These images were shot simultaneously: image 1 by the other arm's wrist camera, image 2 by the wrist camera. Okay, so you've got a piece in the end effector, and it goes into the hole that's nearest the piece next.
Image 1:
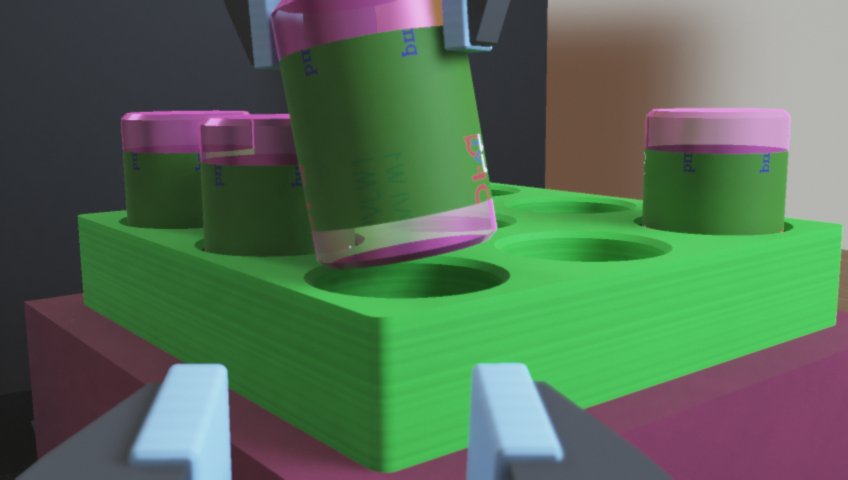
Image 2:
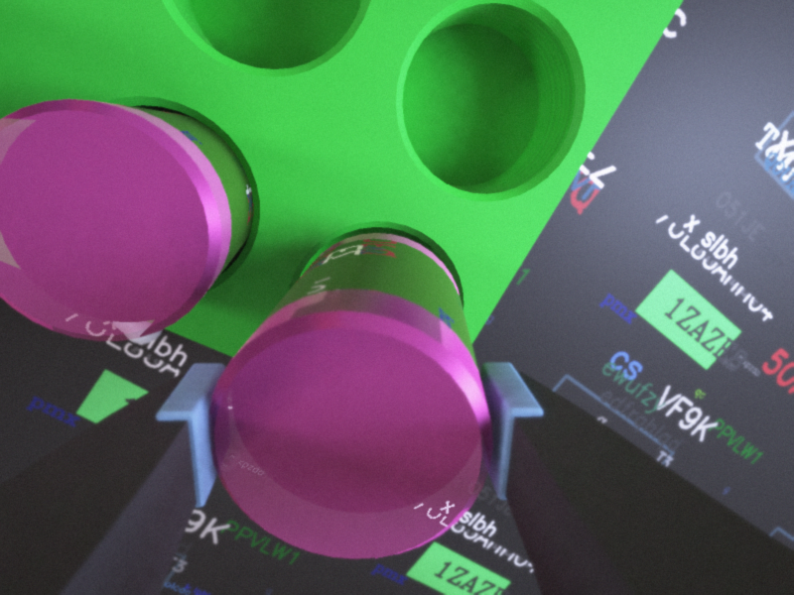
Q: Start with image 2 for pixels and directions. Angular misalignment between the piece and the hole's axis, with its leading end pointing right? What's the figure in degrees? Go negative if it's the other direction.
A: 10

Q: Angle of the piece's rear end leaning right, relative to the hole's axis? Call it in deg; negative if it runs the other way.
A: -10

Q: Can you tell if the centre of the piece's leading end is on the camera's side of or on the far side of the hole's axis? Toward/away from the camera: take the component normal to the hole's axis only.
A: Camera's side

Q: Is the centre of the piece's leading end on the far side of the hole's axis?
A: No

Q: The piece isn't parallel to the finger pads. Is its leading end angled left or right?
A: Right

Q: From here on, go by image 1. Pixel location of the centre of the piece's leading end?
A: (408, 250)

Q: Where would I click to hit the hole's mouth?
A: (407, 274)

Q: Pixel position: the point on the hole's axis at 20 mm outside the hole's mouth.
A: (406, 197)

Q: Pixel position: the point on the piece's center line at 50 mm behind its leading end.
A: (373, 58)

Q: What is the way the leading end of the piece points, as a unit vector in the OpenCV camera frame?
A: [0.18, 0.98, 0.10]

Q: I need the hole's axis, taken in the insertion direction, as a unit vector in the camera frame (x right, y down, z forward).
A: [0.01, 0.99, 0.17]

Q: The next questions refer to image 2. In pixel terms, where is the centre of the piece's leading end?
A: (378, 312)

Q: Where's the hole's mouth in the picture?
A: (377, 310)

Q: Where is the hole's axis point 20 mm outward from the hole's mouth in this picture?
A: (384, 335)

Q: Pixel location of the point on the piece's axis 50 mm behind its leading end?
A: (358, 400)

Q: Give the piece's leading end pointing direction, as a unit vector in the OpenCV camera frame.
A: [0.04, -0.30, 0.95]

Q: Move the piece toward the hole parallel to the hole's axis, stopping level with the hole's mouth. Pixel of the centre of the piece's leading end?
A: (376, 306)

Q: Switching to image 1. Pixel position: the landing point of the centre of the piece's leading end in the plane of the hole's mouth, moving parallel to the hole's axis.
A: (409, 273)

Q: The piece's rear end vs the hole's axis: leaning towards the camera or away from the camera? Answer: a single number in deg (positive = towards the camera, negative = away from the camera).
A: -4
